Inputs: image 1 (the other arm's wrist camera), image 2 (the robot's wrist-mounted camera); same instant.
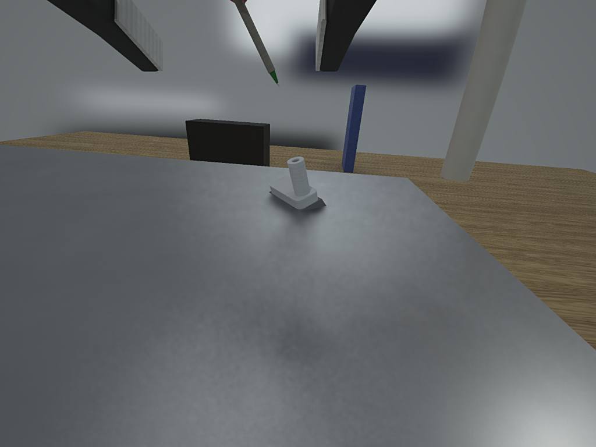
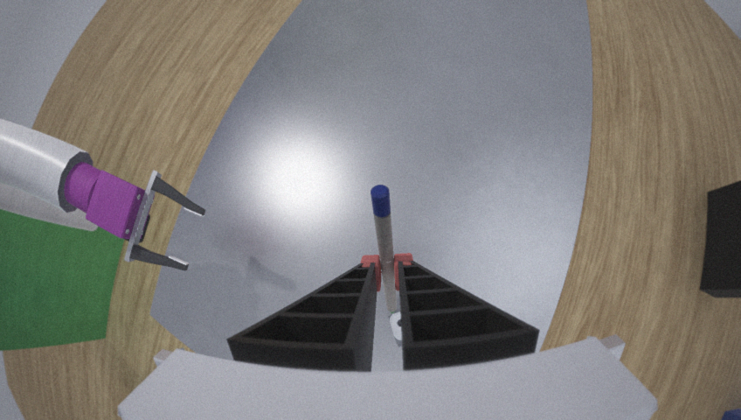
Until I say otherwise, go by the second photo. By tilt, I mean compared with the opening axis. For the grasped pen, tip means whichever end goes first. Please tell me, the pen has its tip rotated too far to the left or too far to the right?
Too far to the left.

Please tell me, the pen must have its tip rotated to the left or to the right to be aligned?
To the right.

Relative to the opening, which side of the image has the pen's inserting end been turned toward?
Left

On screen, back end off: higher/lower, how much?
Higher, 14°

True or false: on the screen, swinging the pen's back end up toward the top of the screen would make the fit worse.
True
